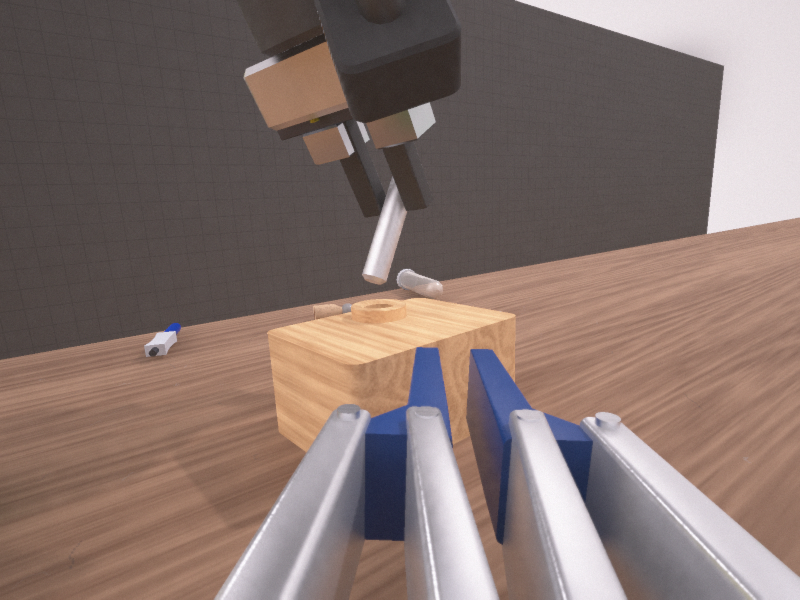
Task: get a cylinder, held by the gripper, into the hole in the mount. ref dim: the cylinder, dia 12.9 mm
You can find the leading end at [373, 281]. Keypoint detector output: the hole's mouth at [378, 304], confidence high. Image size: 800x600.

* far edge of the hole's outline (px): [378, 301]
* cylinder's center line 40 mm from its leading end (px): [394, 209]
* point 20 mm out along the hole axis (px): [375, 259]
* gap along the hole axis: 4 mm
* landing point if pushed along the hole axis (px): [373, 290]

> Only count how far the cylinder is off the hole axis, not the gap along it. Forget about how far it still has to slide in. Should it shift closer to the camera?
Yes

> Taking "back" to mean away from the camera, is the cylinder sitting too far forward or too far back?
too far back

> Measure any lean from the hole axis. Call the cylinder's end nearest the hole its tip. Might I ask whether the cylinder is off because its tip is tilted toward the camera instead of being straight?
Yes

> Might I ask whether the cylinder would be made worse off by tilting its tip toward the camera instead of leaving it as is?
Yes

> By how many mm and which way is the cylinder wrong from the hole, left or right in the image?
2 mm left

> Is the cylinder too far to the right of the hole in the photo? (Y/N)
N

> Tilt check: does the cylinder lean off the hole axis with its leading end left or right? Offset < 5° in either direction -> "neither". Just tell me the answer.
left

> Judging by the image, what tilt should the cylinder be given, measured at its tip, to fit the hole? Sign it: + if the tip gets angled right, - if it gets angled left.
20°
